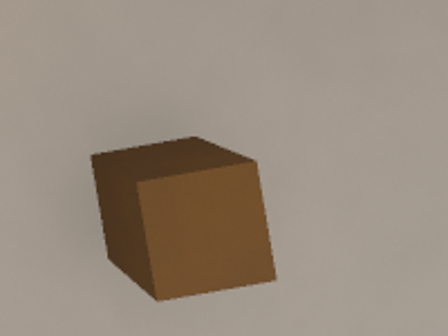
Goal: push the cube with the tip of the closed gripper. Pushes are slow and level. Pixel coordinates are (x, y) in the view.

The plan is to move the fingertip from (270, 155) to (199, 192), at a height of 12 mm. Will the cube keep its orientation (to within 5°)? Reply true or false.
true
